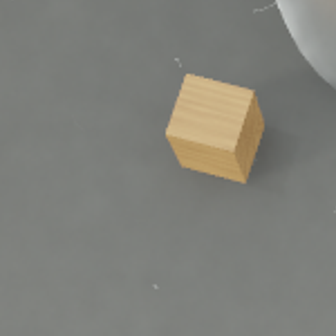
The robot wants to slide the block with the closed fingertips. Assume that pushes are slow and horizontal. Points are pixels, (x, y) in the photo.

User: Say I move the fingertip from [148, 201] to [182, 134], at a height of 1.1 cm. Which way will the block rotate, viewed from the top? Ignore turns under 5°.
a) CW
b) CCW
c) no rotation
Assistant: a
